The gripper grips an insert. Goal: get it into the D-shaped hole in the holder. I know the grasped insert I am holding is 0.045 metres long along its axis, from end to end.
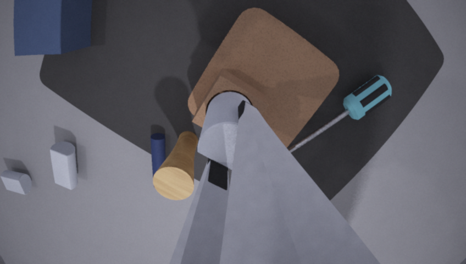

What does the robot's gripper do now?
It's lined up and straight, so slide it straight in.
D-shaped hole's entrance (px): [229, 113]
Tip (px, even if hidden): [230, 113]
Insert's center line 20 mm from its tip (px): [229, 127]
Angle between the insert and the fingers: 0°
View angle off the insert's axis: 21°
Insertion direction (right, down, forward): [0.00, -0.44, 0.90]
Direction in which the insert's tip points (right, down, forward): [0.00, -0.43, 0.90]
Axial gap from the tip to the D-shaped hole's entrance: 0 mm
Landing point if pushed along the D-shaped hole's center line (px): [230, 113]
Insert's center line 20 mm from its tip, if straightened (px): [229, 127]
